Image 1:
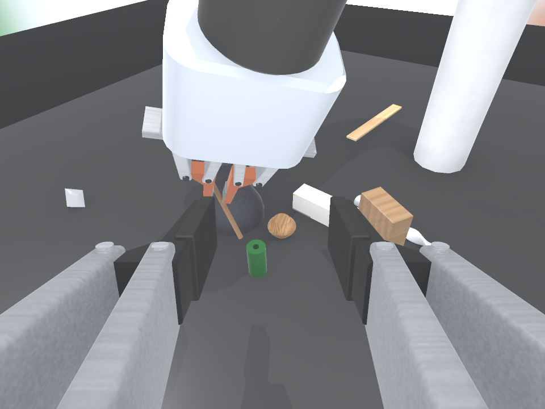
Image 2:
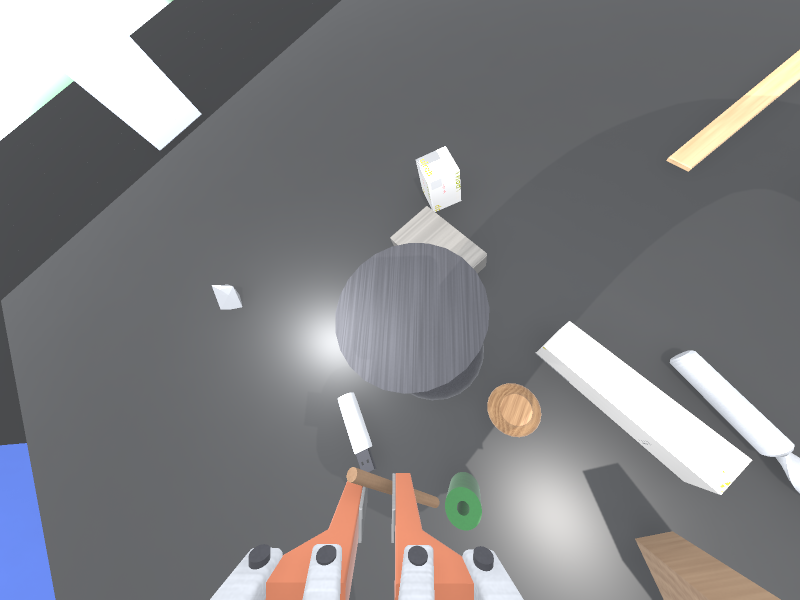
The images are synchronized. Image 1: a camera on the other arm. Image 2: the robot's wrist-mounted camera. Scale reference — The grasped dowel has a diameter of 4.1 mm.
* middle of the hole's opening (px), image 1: [255, 246]
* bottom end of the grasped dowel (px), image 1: [240, 237]
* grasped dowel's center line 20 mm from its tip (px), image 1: [230, 217]
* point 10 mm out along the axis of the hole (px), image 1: [255, 238]
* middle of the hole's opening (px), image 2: [463, 508]
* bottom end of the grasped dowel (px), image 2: [435, 502]
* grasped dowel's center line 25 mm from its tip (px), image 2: [406, 492]
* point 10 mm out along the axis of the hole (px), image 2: [462, 516]
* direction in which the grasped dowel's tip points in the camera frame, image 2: [0.52, 0.60, 0.61]
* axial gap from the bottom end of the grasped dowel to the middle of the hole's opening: 9.3 mm
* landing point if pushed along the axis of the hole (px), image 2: [437, 495]
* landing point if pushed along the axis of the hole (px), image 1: [241, 245]
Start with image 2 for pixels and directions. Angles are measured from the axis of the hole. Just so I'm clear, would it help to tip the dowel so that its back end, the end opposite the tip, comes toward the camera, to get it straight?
No
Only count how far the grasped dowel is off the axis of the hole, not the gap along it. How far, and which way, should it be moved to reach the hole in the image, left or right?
12.2 mm right
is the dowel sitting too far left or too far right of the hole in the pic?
too far left
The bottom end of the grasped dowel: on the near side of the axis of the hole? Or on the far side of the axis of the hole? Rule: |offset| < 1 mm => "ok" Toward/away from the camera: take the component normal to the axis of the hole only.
ok
